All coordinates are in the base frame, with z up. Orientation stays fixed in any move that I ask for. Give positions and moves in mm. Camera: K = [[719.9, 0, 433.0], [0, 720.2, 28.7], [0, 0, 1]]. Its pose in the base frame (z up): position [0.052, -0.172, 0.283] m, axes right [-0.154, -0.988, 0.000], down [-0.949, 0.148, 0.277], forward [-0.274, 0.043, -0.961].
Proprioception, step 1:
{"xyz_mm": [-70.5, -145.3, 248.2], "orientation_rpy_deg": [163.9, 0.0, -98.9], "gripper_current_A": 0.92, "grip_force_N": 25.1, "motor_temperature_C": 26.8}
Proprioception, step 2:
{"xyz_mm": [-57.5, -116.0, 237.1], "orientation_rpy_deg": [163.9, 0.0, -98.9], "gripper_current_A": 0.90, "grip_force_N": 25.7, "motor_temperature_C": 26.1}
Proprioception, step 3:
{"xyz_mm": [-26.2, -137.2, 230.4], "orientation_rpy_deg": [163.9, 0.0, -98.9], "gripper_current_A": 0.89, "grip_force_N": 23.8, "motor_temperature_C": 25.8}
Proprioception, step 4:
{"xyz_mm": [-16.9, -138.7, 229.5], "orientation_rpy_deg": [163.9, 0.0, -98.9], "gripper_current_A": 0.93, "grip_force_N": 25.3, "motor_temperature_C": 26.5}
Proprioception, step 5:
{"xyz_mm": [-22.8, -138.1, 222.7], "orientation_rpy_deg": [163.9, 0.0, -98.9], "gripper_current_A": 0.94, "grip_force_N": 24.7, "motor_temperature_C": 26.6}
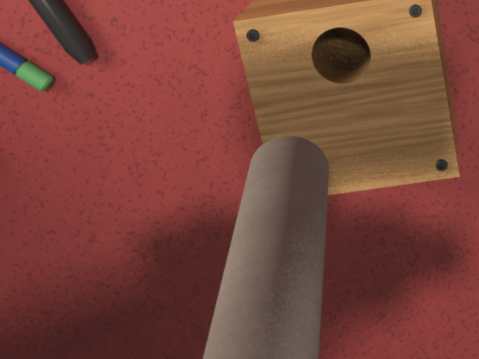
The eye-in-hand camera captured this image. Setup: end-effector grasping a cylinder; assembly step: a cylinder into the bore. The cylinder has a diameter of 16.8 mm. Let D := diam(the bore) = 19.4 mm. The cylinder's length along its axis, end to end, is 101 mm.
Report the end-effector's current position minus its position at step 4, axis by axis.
[-5.9, 0.6, -6.8]

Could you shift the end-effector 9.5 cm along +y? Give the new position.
[-22.8, -43.1, 222.7]

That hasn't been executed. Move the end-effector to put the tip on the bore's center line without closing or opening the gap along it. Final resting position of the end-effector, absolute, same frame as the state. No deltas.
[-24.7, -138.5, 222.7]

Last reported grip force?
24.7 N
